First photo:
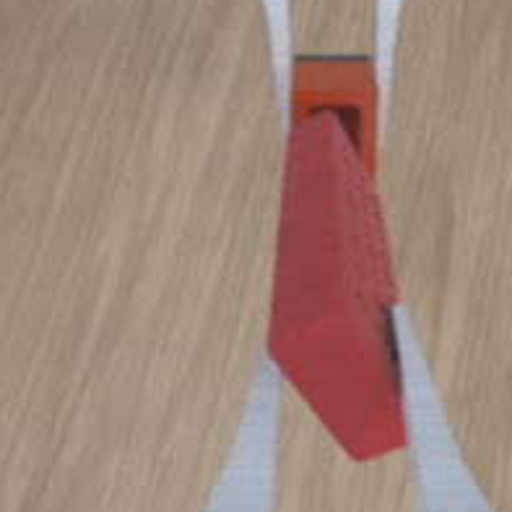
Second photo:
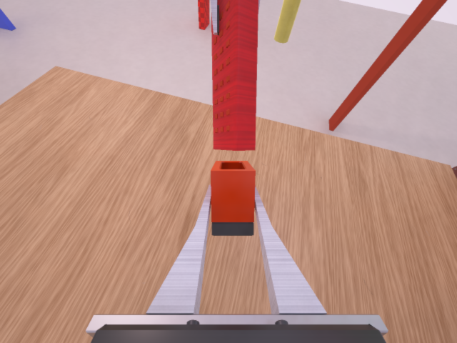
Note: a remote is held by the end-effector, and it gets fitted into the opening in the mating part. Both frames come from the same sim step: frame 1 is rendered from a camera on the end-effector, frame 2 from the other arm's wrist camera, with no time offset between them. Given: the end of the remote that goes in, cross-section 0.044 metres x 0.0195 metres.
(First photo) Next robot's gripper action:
Swing the remote's rear end 2° toward the viewer, pivoting on its tip. Turn it 28° clockwise, as seen from its rear end. Shift the remote 3 mm away from the viewer. Then push it straight in.

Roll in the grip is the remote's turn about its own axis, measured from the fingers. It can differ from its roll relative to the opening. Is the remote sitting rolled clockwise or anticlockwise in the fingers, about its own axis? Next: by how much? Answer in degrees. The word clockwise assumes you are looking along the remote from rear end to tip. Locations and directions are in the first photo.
28° anticlockwise
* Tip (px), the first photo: (335, 168)
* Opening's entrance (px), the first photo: (334, 161)
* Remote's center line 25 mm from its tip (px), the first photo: (337, 200)
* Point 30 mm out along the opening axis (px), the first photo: (336, 194)
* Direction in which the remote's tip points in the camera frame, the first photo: [-0.01, -0.55, 0.84]
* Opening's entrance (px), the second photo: (232, 164)
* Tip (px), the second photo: (232, 149)
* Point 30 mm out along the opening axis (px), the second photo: (232, 130)
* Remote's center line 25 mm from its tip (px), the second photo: (232, 120)
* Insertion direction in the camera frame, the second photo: [0.00, 0.98, 0.19]
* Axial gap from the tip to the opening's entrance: 14 mm
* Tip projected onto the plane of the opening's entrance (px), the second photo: (232, 165)
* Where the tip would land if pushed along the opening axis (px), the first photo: (334, 154)

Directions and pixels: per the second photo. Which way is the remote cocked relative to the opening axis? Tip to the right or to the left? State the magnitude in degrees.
0°
